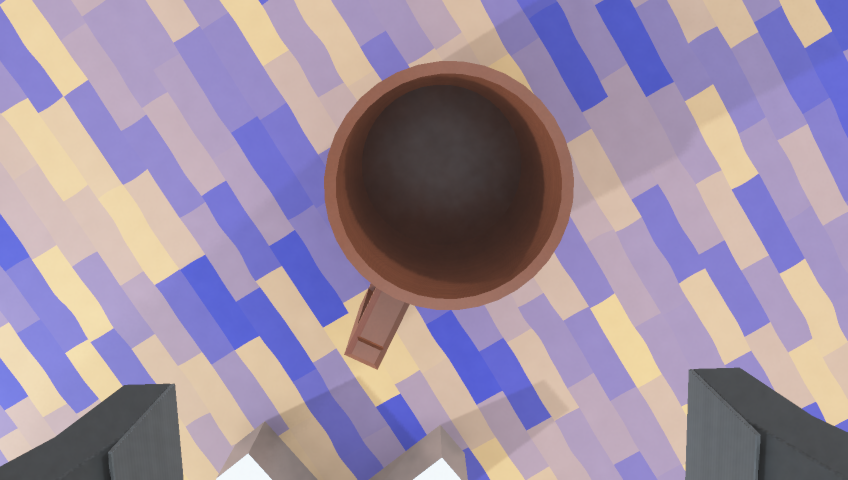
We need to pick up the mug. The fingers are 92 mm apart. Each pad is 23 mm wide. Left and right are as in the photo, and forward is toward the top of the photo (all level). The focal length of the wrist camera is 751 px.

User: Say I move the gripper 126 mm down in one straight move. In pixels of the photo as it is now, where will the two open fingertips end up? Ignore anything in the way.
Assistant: [296, 284] and [561, 277]

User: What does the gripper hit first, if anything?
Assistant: Nothing

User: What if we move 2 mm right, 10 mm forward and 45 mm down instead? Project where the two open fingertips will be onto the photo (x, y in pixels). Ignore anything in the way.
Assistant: [245, 320] and [630, 309]

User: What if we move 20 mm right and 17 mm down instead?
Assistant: [302, 406] and [754, 394]
